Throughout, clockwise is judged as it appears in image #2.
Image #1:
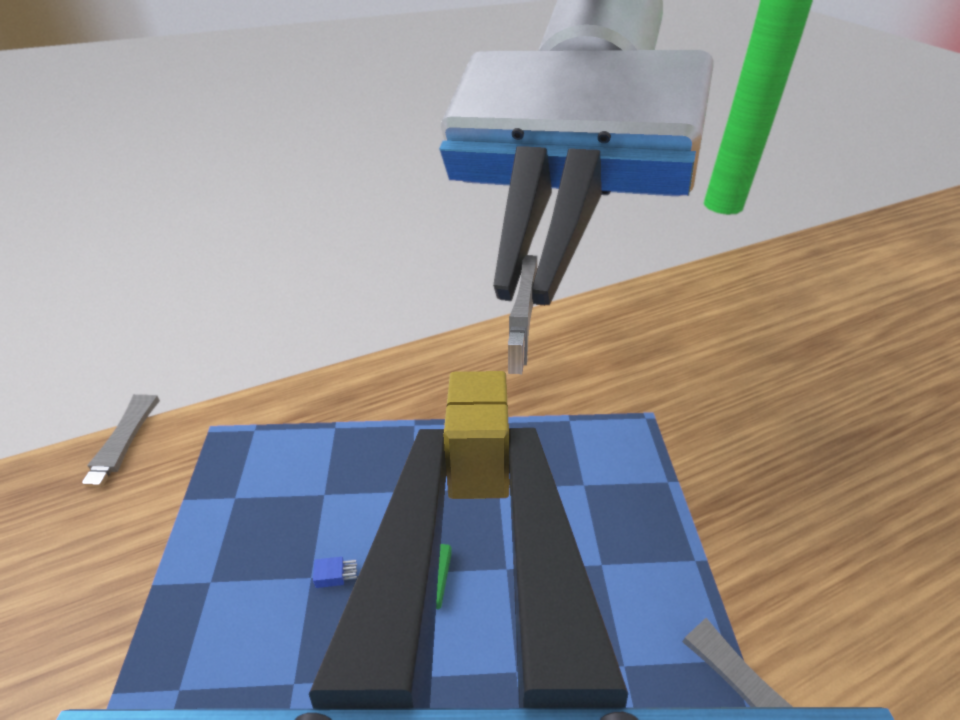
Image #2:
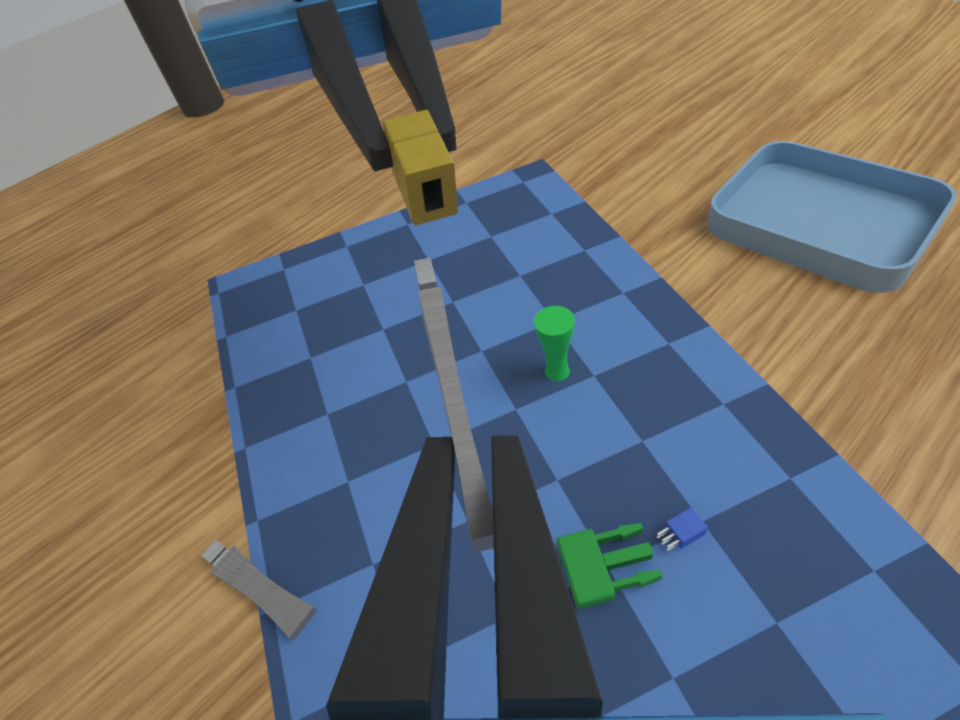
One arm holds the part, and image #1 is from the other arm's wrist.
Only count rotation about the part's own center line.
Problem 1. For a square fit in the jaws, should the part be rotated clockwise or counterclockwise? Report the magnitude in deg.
counterclockwise, 0.8°
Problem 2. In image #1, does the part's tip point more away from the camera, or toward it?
toward
